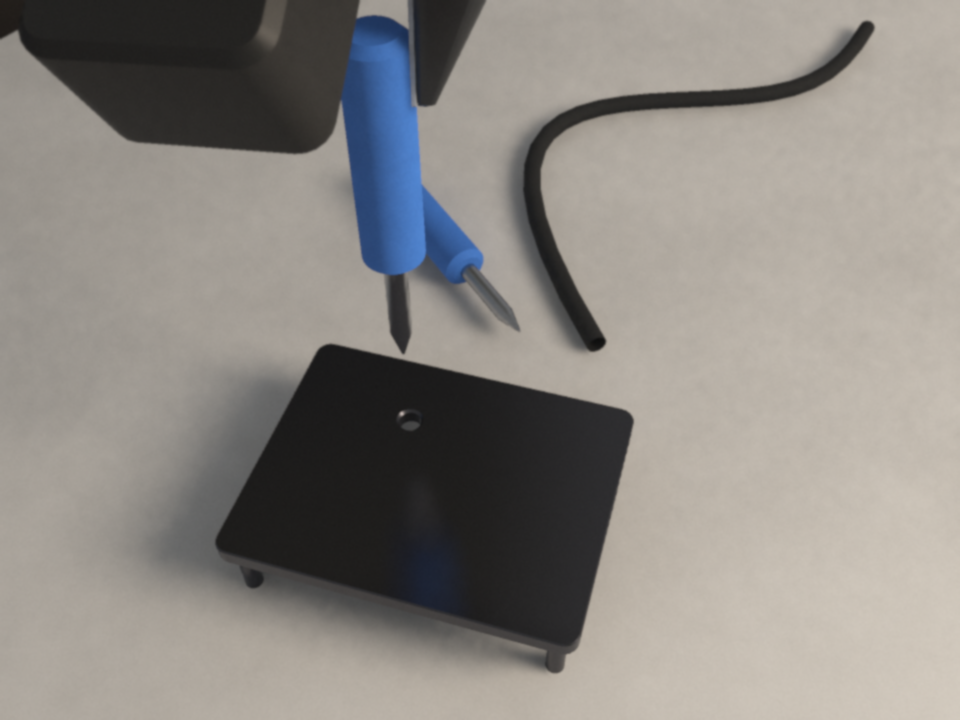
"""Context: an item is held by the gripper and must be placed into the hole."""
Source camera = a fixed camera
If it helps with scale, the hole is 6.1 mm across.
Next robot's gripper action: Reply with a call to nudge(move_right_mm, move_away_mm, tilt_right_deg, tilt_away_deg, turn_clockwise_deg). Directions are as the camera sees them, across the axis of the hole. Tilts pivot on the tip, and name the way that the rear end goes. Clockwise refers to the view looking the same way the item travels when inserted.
nudge(0.1, -0.1, 0, 0, 0)
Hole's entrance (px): (410, 419)
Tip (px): (403, 353)
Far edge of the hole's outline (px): (409, 411)
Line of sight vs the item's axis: 42°
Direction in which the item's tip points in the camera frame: [0.01, 0.66, 0.75]
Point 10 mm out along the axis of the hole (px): (407, 397)
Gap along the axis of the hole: 27.7 mm
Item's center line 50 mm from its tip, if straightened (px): (388, 200)
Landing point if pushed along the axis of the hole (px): (409, 419)
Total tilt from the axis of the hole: 0°
